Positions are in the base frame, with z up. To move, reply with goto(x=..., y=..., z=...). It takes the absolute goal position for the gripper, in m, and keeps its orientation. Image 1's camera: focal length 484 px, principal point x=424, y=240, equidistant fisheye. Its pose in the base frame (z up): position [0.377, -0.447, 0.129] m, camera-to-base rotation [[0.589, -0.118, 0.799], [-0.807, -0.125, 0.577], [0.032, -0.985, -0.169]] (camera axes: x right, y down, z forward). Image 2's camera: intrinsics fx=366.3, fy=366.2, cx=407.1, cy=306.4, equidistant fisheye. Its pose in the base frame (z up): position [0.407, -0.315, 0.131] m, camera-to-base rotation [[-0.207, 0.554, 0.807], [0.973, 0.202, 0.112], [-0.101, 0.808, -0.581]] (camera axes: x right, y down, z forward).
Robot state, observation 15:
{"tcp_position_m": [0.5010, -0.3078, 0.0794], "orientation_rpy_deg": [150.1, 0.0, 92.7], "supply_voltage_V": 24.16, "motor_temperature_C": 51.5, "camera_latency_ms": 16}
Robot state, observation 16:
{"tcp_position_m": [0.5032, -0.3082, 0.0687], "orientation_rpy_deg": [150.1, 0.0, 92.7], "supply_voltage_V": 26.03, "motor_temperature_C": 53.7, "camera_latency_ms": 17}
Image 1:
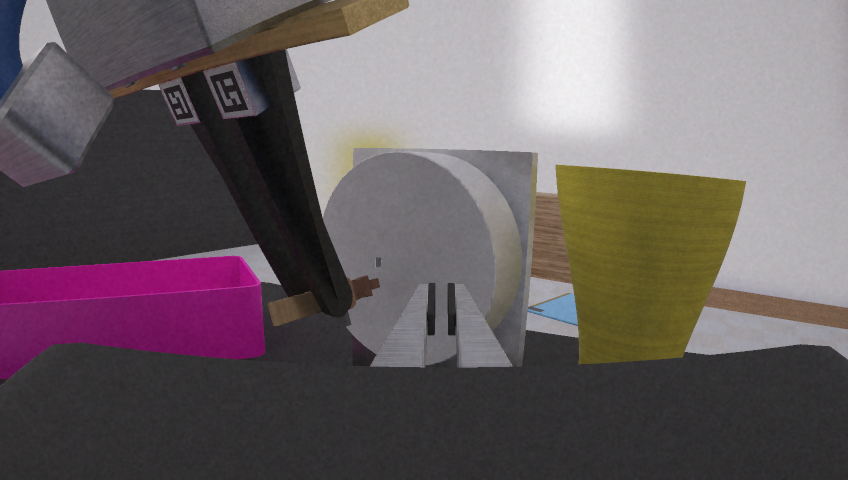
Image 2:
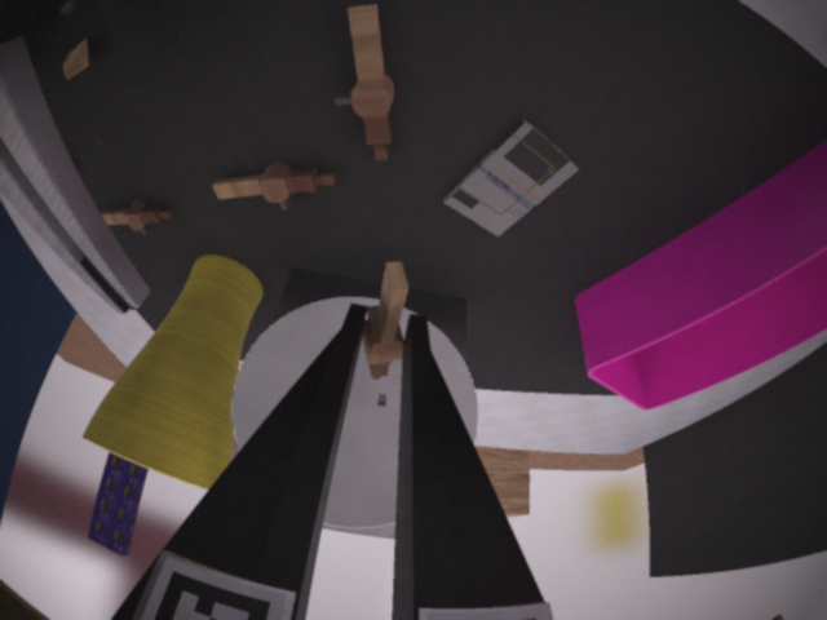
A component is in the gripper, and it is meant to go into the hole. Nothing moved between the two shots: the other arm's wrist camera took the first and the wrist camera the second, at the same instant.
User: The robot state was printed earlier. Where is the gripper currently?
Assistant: [0.5032, -0.3082, 0.0687]

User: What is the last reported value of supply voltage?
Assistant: 26.03 V

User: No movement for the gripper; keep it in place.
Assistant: goto(x=0.5032, y=-0.3082, z=0.0687)

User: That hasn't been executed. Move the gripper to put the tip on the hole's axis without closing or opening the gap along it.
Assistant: goto(x=0.5030, y=-0.3041, z=0.0765)

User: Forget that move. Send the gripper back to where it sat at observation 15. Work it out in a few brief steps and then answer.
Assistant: Now at [0.5032, -0.3082, 0.0687]
Move by [-0.0022, 0.0004, 0.0107]
x: 0.5032 - 0.0022 = 0.5010
y: -0.3082 + 0.0004 = -0.3078
z: 0.0687 + 0.0107 = 0.0794
Answer: goto(x=0.5010, y=-0.3078, z=0.0794)
